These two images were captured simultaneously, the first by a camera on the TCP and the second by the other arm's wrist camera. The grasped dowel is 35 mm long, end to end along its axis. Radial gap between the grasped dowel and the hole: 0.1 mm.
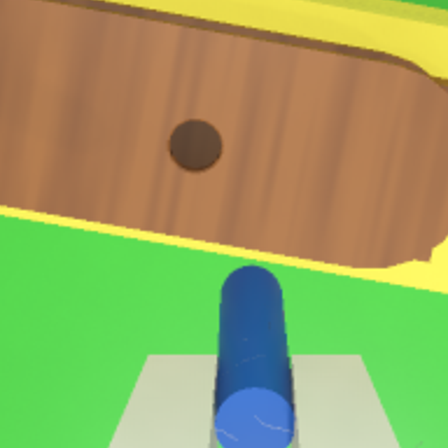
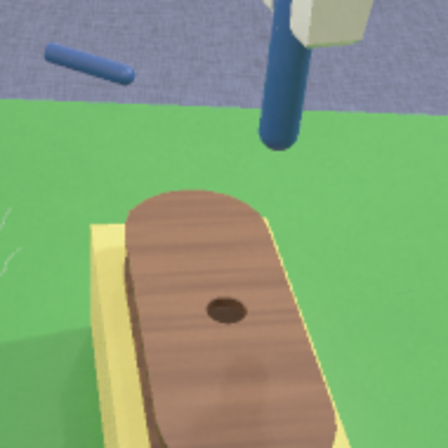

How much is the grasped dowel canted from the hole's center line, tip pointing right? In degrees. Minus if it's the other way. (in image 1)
-1
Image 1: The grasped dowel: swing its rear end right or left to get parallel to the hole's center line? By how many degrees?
left, 1°
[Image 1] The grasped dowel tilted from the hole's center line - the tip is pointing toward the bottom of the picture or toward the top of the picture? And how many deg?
up, 1°
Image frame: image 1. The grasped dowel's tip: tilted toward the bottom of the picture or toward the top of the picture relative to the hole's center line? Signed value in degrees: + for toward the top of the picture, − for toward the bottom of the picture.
+1
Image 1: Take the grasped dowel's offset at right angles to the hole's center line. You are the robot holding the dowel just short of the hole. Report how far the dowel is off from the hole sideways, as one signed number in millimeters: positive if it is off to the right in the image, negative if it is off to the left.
+7.9 mm
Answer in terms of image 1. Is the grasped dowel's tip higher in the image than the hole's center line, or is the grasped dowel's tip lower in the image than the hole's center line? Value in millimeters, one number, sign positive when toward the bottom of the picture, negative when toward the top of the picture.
+10.1
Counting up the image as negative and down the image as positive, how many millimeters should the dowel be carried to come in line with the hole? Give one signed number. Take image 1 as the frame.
-10.1 mm
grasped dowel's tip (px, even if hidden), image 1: [251, 285]
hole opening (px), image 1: [195, 146]
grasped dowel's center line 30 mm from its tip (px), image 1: [254, 401]
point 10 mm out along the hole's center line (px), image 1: [191, 163]
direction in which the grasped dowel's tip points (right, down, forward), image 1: [-0.01, -0.18, 0.98]
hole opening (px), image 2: [226, 309]
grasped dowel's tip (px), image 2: [276, 148]
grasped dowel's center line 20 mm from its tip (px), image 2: [291, 45]
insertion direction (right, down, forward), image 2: [-0.06, 0.80, 0.59]
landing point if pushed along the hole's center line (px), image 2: [260, 275]
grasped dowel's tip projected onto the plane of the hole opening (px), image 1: [250, 215]
